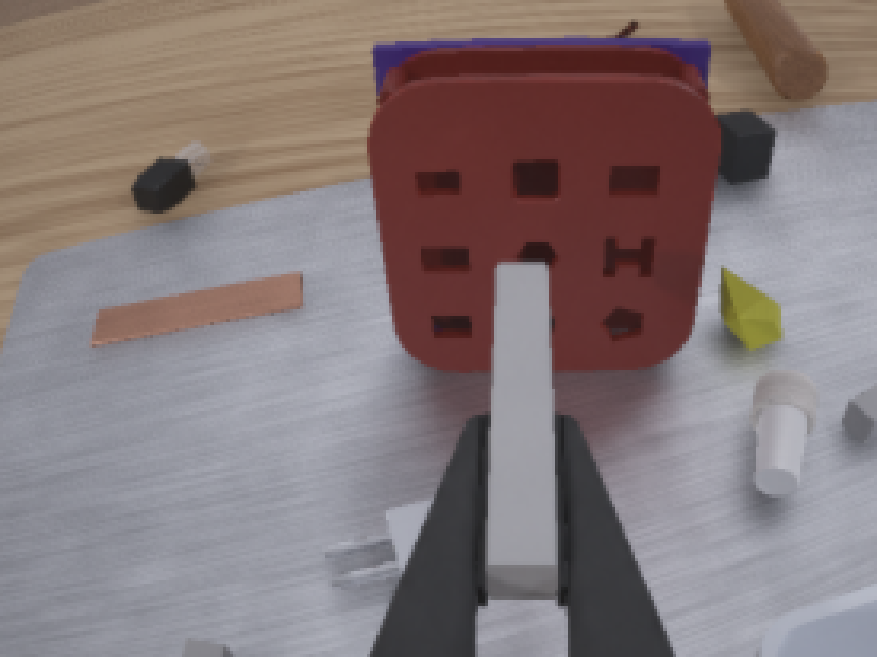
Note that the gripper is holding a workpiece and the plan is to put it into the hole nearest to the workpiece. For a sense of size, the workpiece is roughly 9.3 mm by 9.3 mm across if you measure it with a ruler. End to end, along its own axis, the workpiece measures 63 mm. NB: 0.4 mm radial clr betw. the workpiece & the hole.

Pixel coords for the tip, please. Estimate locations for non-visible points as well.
[522, 283]
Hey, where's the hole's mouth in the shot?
[536, 181]
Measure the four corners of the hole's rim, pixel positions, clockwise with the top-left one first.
[513, 162], [559, 161], [559, 200], [514, 201]
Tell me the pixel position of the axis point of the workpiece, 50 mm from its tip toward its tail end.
[522, 504]
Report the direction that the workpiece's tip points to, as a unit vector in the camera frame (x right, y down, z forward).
[0.00, -0.66, 0.75]
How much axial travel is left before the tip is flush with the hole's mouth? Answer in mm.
36.3 mm
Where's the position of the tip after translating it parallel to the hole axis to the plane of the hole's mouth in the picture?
[522, 183]
